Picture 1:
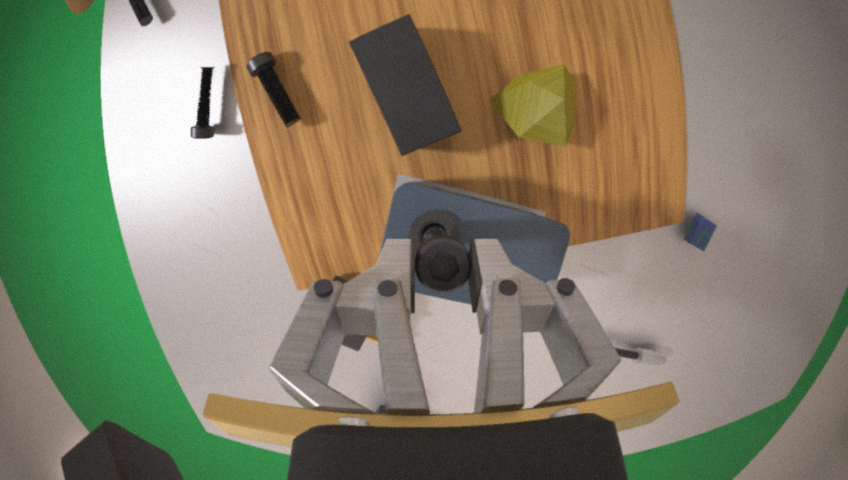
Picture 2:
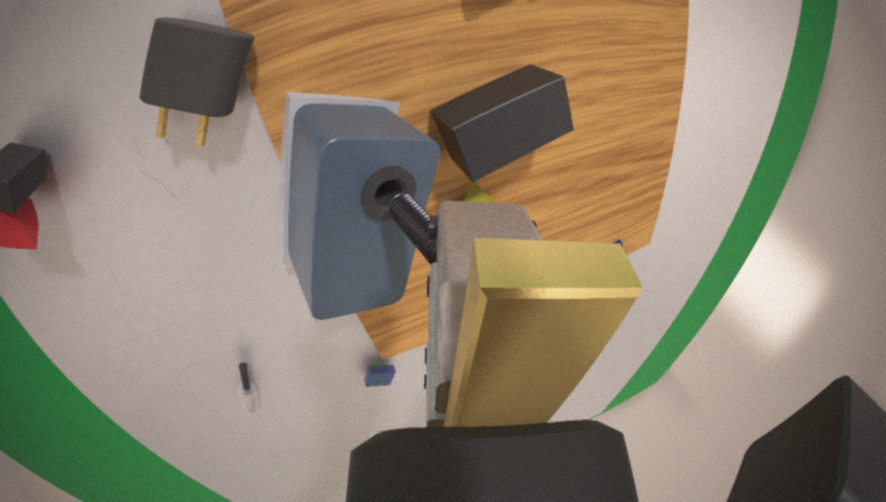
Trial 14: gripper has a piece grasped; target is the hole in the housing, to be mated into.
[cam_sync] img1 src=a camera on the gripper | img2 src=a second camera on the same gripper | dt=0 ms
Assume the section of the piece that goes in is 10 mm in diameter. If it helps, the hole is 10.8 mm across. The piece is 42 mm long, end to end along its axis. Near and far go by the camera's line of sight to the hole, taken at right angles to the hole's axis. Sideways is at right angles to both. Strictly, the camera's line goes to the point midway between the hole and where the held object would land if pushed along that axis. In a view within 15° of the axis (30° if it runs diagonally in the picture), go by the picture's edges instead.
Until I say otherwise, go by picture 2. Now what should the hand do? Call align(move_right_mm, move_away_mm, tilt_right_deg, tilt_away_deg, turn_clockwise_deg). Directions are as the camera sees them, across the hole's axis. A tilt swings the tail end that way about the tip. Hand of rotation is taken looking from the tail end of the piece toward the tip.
align(-0.4, -0.1, 0, 0, 0)
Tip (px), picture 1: (435, 238)
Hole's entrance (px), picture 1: (434, 236)
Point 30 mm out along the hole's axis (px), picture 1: (439, 252)
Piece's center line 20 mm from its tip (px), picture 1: (438, 249)
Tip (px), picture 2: (400, 204)
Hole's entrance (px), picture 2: (390, 195)
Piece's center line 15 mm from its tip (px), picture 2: (421, 229)
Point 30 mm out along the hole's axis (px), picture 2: (433, 244)
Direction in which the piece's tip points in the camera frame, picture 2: [-0.52, -0.58, 0.63]
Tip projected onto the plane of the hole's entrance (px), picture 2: (391, 194)
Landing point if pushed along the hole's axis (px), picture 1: (434, 235)
